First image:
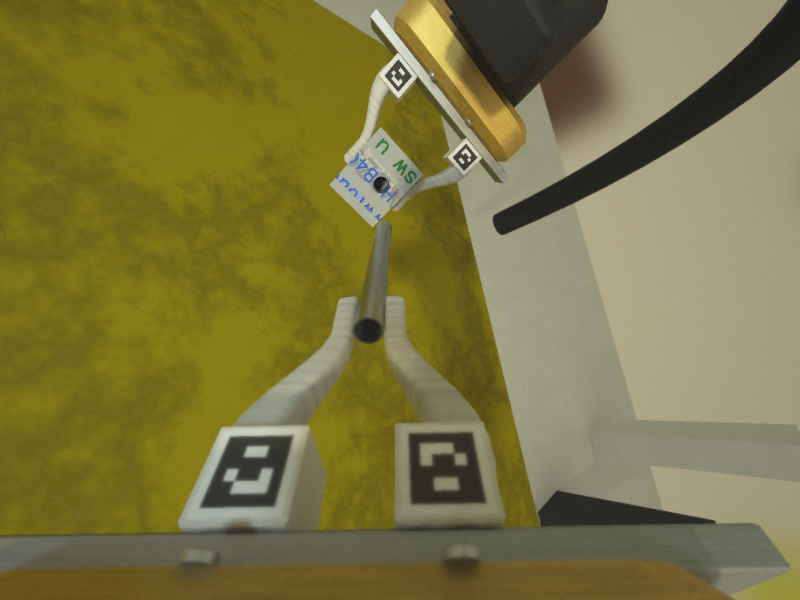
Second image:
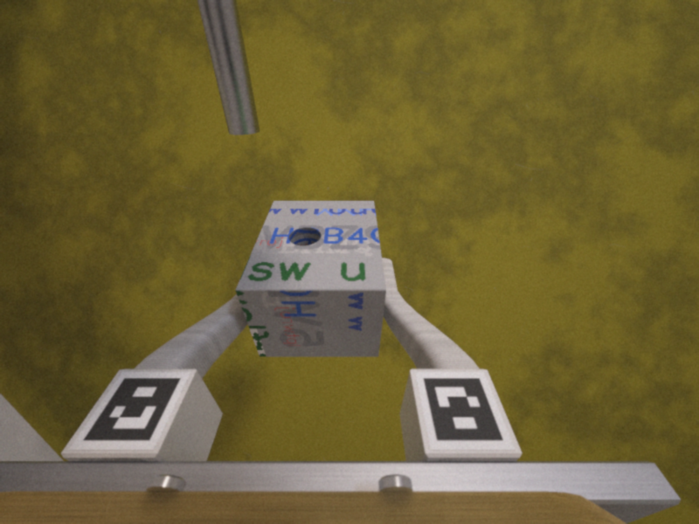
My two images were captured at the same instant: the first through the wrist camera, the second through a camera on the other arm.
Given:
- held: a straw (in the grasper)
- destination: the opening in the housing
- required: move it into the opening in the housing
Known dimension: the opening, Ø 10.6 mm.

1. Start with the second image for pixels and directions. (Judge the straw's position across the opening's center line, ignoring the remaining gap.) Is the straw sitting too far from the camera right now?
Yes

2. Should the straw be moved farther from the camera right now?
No

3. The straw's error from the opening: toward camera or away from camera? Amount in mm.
Away from camera, 20.1 mm.

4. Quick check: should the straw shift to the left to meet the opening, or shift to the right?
It should shift to the right.

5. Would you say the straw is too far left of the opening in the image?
Yes

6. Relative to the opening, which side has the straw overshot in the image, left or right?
Left

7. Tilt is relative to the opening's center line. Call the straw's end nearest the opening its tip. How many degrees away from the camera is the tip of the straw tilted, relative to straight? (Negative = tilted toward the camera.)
-6°

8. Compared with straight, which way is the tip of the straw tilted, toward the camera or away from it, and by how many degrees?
Toward the camera, 6°
